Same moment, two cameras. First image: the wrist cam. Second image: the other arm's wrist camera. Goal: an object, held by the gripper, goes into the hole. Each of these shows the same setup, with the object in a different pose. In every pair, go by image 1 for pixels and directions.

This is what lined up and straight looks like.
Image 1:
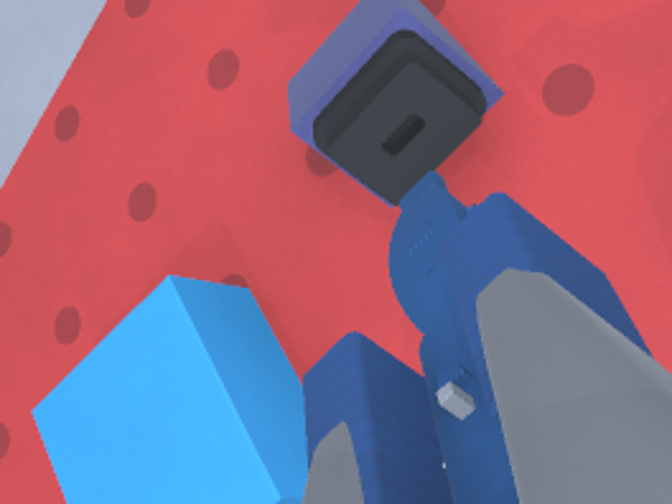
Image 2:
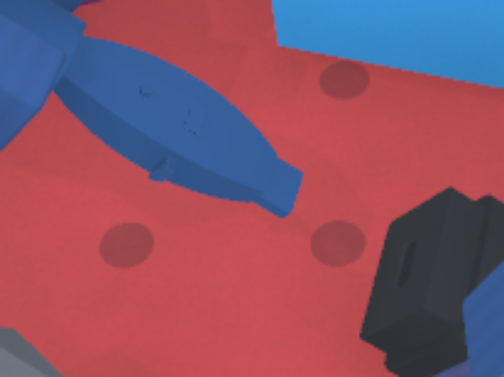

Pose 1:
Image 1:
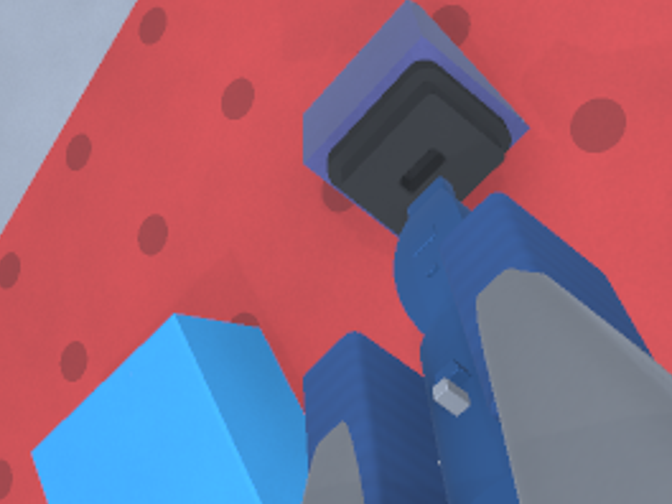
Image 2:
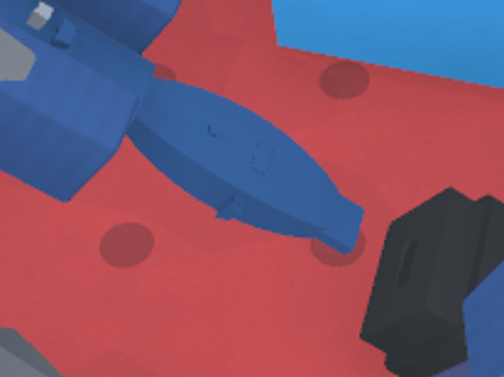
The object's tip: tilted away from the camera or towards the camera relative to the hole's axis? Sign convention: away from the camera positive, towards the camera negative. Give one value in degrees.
0
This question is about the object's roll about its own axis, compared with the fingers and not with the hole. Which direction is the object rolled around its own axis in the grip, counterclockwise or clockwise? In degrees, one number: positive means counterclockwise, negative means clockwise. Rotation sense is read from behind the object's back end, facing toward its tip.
0
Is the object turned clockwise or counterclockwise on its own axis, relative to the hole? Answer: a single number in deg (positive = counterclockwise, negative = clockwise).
0
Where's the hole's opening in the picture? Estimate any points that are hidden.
(422, 172)

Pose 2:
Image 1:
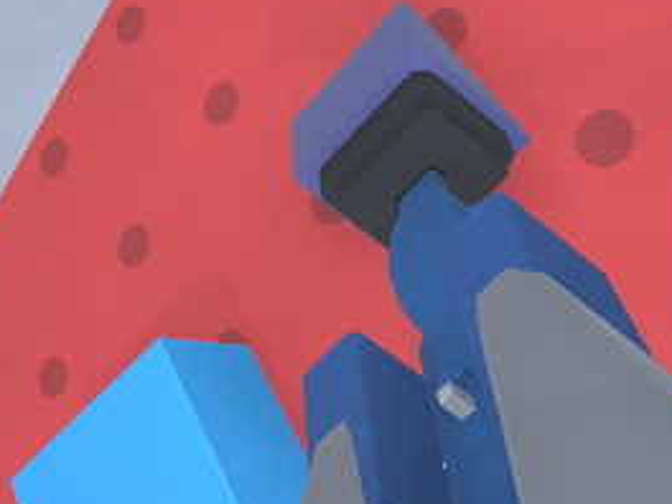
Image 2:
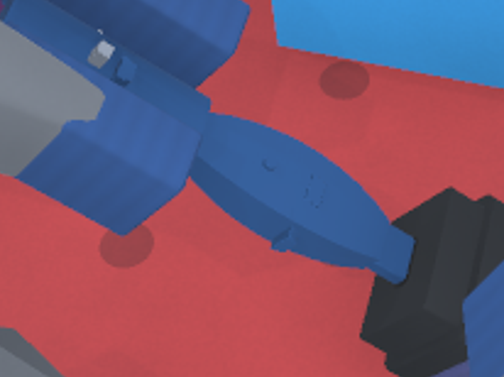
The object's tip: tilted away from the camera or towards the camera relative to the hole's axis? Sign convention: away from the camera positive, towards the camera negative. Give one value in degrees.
0
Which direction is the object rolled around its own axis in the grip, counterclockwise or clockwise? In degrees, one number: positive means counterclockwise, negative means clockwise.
0
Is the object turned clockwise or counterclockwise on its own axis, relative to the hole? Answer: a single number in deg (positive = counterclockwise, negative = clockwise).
0
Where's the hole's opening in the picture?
(421, 190)

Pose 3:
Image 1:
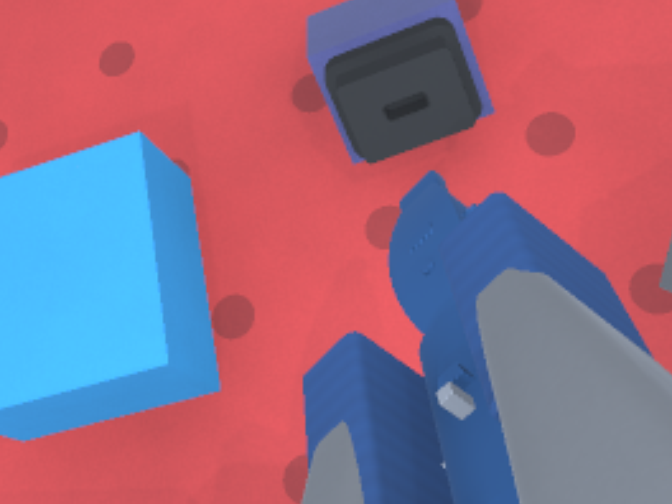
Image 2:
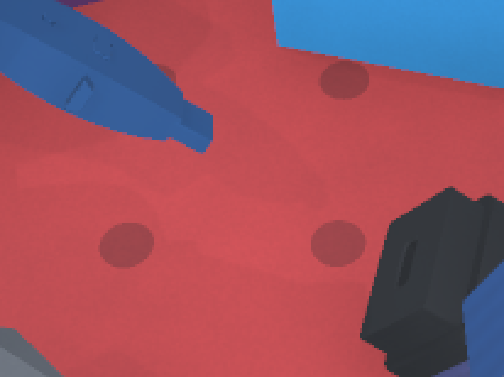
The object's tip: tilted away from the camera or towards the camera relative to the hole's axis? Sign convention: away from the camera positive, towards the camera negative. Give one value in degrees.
1
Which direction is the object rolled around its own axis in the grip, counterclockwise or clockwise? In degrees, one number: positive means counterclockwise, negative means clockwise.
0
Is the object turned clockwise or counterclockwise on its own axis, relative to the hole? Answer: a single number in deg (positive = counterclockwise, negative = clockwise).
27
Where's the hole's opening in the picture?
(406, 107)
